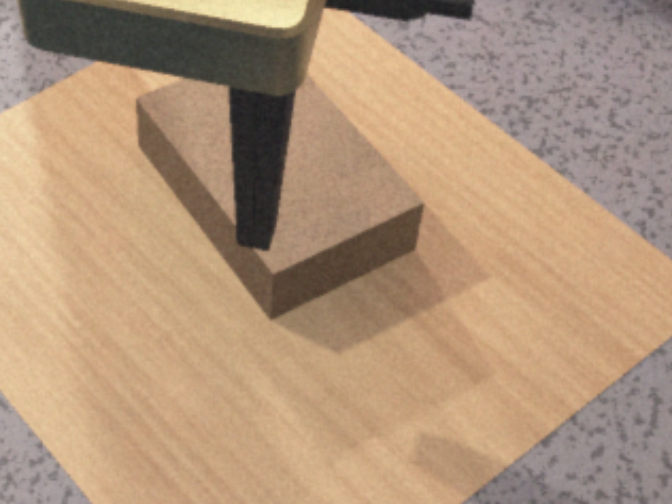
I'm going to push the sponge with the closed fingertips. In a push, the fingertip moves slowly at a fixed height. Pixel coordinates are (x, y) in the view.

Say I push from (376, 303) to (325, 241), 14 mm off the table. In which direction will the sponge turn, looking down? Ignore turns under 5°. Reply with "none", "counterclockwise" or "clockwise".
none
